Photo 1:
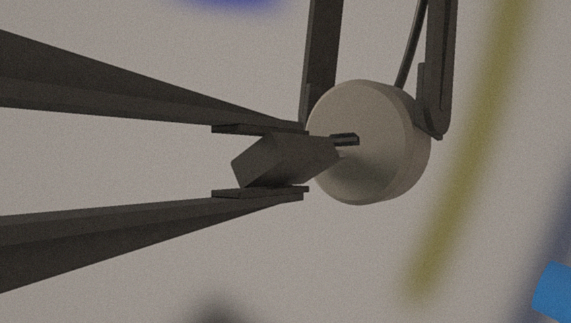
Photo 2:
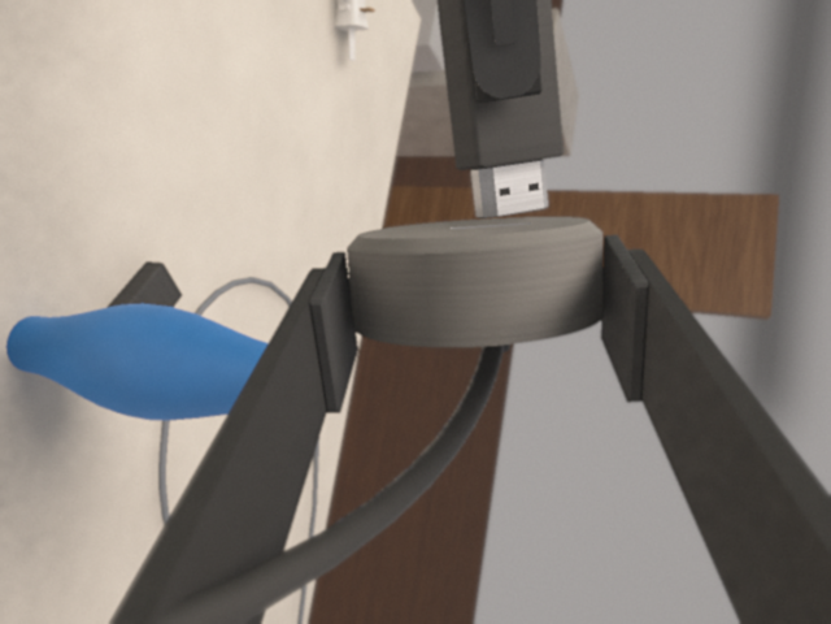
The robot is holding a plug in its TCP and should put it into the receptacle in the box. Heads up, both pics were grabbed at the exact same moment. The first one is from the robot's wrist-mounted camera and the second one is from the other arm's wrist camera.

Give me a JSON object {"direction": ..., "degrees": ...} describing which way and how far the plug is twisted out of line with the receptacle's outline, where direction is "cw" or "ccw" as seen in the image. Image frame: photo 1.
{"direction": "ccw", "degrees": 28}

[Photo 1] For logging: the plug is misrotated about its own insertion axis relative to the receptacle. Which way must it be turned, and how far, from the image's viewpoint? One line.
clockwise 28 degrees

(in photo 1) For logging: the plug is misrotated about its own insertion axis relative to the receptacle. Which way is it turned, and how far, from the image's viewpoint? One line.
counterclockwise 28 degrees

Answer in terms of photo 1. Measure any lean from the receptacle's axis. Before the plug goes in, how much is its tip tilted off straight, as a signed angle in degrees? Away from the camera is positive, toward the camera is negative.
+4°

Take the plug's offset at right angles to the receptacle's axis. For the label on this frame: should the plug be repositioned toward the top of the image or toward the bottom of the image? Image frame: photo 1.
Top

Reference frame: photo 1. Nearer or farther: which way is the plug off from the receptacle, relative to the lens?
Farther

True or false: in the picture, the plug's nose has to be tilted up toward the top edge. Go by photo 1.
True
